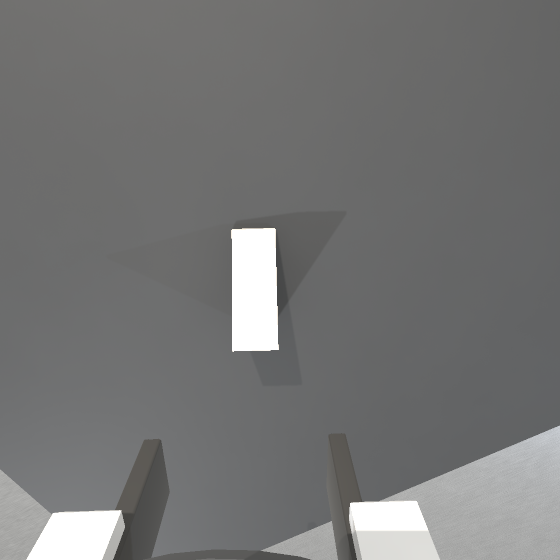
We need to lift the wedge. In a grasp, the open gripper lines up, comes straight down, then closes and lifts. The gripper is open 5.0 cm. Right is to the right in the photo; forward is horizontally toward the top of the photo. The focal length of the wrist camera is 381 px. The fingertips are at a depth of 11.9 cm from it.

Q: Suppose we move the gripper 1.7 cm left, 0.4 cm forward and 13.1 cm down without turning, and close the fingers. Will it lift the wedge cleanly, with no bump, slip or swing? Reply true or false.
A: false

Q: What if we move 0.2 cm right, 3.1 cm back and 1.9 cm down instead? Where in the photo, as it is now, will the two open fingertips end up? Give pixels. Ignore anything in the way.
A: [193, 485] and [322, 481]

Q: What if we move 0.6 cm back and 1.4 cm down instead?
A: [179, 444] and [320, 440]

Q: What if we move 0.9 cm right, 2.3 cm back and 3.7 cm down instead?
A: [215, 434] and [332, 430]

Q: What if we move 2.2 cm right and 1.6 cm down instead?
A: [242, 427] and [384, 422]

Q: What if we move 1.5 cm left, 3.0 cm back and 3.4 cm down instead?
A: [158, 453] and [277, 449]
